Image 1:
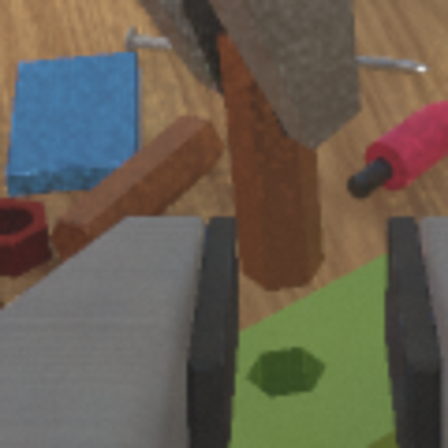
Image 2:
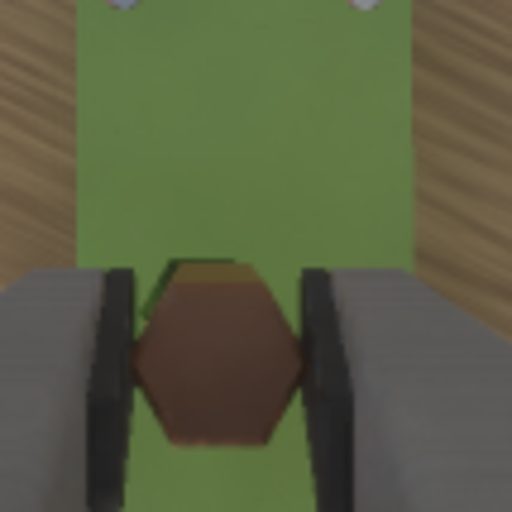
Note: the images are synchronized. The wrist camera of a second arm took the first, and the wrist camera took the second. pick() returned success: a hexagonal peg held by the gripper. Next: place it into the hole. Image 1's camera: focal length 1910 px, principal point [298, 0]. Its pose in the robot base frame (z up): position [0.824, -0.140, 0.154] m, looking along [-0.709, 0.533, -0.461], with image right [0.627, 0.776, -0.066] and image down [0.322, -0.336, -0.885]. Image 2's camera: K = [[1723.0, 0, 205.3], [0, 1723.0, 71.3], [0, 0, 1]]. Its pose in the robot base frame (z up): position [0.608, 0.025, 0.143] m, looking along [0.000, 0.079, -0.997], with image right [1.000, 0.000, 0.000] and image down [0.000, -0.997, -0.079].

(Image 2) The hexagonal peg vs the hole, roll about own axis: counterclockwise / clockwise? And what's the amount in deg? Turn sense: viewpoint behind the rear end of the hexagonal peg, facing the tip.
0 degrees
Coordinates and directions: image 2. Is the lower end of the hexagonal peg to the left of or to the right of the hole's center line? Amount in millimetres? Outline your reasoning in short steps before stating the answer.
Tip at [215, 323], hole at [202, 312]
Gap along the axis ≈ 22.1 mm
Pushed straight in, it lands at [214, 310]
Its miss has a component of 12.2 px right
Scale that way ≈ 8.72 px/mm
Offset = 12.2 / 8.72 = 1.4 mm
So: right, 1.4 mm
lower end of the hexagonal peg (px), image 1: [283, 270]
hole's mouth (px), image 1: [286, 371]
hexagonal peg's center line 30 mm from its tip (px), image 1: [270, 117]
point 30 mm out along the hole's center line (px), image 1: [273, 228]
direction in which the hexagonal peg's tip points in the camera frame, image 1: [0.07, 0.89, 0.46]
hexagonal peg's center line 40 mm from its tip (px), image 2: [218, 357]
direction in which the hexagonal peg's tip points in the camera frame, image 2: [0.00, 0.08, 1.00]
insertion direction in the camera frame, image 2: [0.00, 0.08, 1.00]
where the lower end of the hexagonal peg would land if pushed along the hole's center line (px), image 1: [292, 374]
